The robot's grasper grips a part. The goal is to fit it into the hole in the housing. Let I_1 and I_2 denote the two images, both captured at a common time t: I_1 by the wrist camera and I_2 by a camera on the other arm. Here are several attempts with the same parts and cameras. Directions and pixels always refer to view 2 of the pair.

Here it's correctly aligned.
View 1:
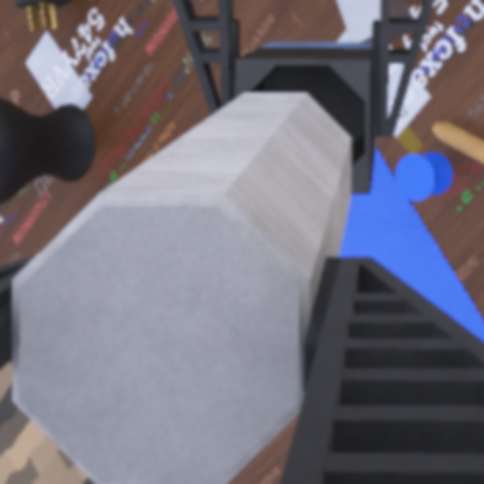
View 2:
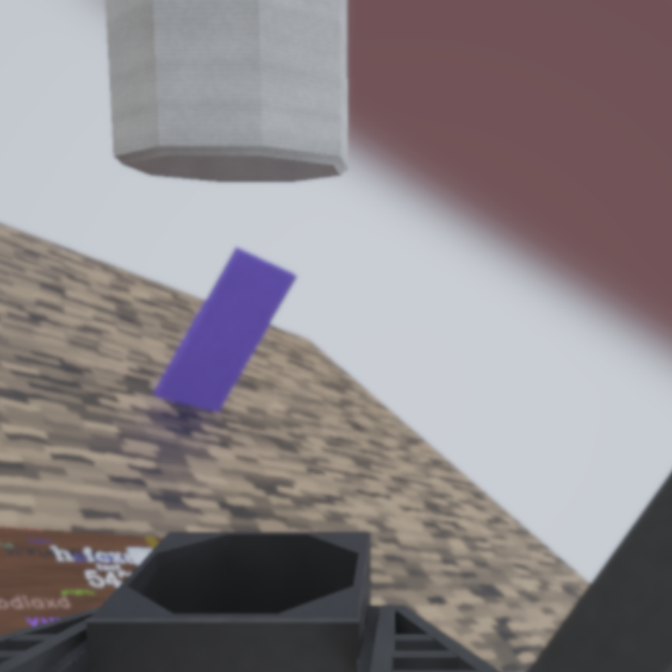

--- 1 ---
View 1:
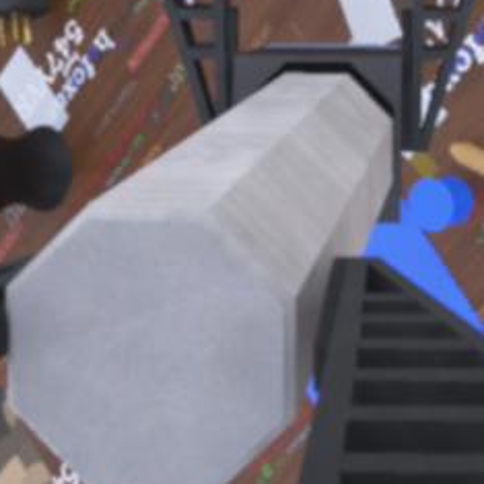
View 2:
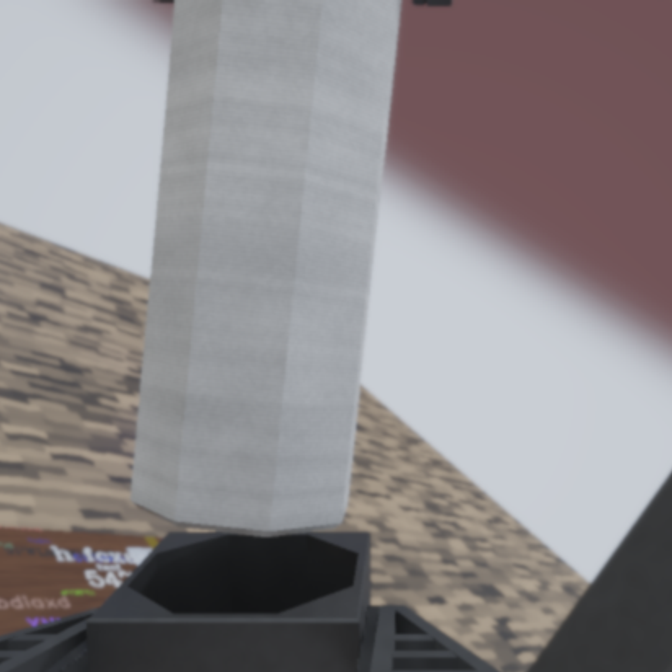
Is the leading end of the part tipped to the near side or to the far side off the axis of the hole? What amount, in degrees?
near side, 3°

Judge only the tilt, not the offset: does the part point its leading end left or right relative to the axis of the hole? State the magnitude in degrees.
left, 7°

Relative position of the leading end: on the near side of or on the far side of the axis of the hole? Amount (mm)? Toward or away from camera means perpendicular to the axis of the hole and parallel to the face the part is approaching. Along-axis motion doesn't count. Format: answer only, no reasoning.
far side, 0.9 mm

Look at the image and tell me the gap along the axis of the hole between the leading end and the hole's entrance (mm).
10.4 mm

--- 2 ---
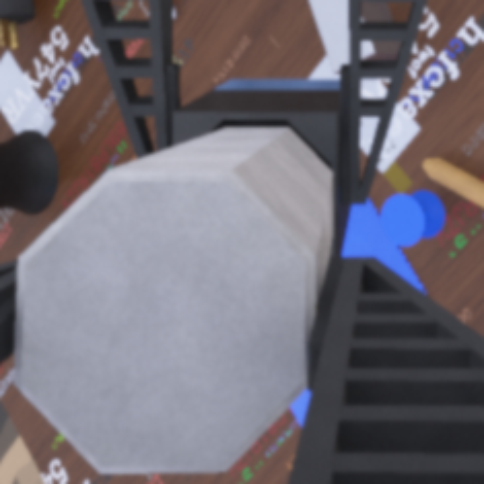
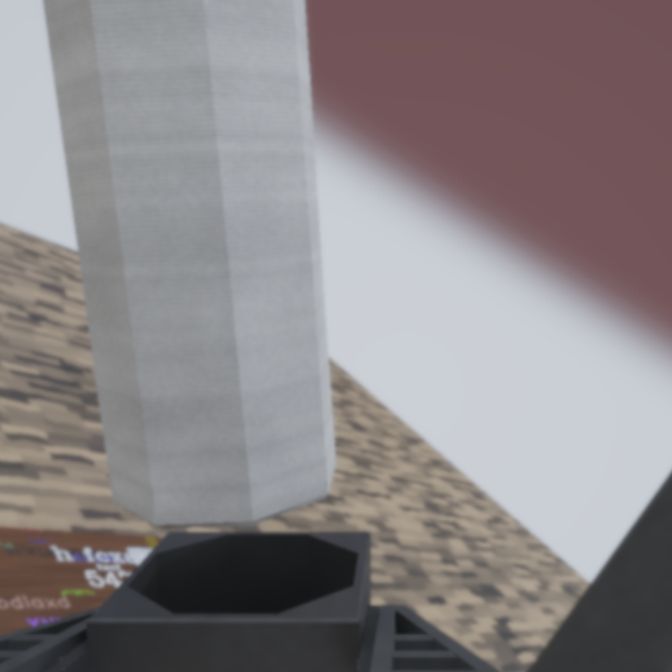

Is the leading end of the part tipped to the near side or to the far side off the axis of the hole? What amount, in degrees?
far side, 5°

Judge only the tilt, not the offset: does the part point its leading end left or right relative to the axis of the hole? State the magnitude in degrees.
right, 4°

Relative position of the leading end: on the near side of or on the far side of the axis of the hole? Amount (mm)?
near side, 0.5 mm

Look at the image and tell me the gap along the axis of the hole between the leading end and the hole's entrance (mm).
14.6 mm

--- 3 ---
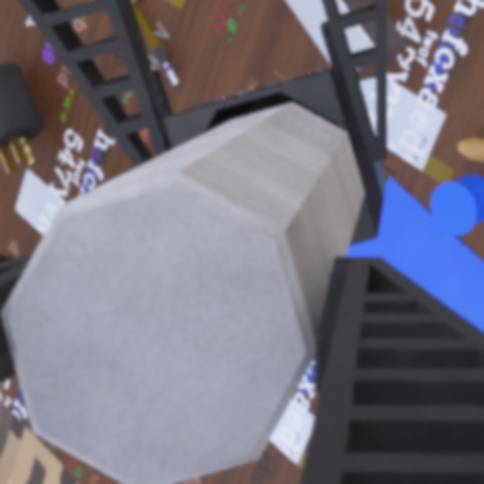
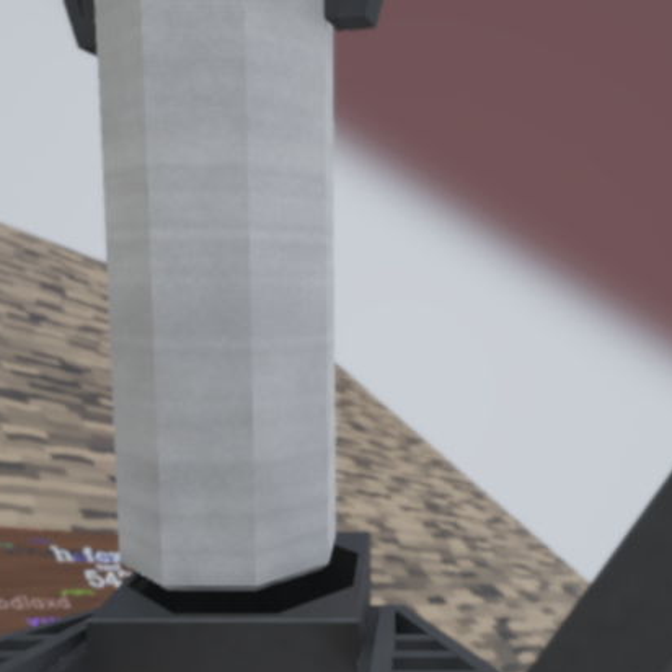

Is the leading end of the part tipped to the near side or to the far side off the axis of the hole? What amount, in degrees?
0°

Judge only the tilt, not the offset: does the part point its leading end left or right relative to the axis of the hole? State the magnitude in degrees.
0°

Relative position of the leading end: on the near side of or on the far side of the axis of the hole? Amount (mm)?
far side, 2.5 mm

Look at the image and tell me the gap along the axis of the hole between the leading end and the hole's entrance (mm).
1.9 mm

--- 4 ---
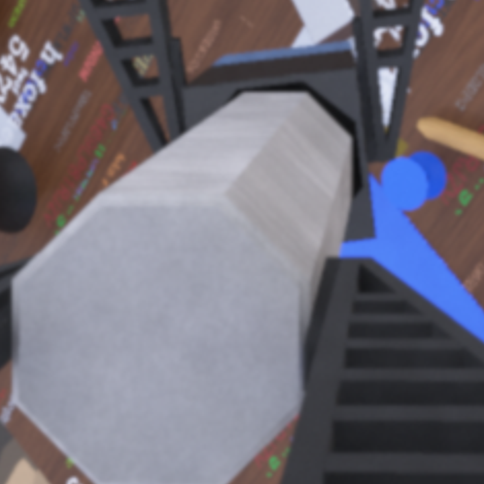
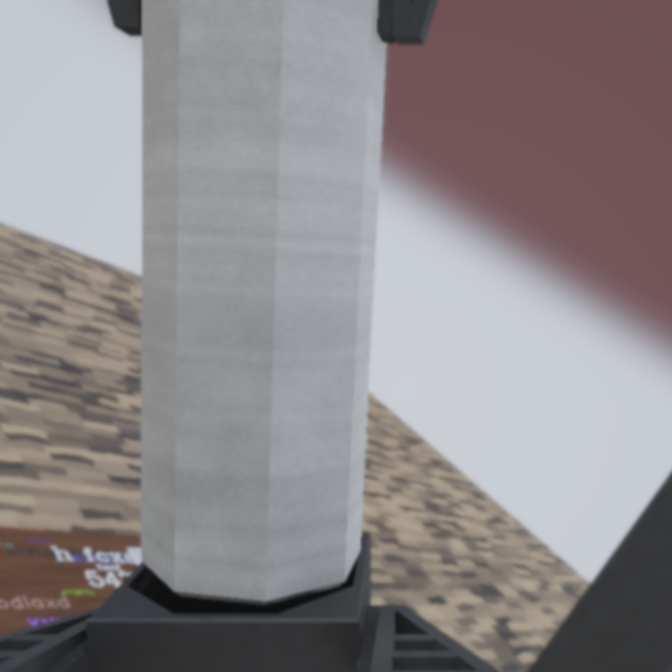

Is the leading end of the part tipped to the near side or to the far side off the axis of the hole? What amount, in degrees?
far side, 2°

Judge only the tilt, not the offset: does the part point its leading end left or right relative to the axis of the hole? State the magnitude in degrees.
left, 3°

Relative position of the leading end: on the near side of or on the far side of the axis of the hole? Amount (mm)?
far side, 0.2 mm

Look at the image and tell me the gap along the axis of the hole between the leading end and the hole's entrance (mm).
1.2 mm

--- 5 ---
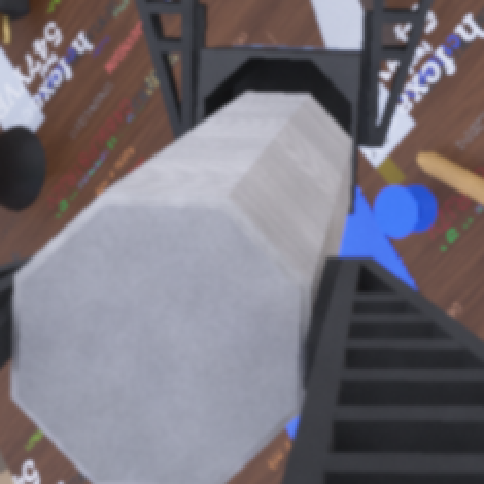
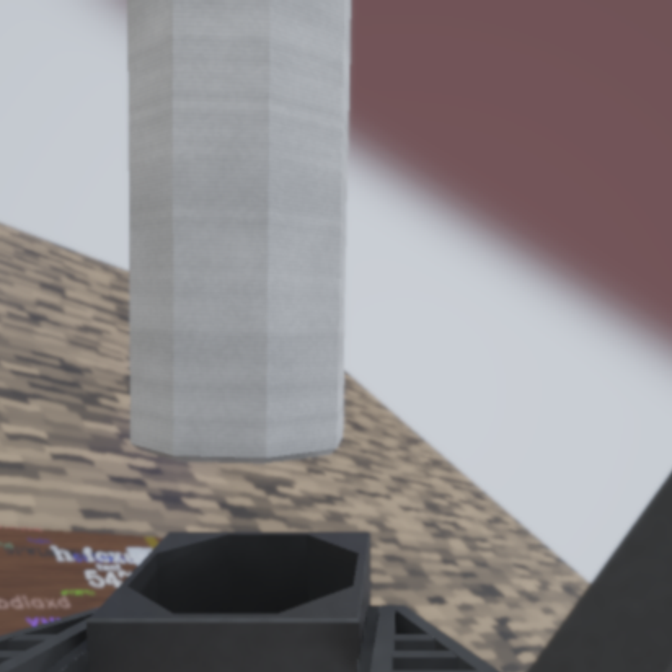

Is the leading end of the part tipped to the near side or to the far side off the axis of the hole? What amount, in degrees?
near side, 3°

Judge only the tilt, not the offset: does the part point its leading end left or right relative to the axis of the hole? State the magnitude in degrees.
left, 2°

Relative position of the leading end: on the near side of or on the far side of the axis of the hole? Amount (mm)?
far side, 6.5 mm

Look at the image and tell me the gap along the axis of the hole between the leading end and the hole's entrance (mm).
20.5 mm
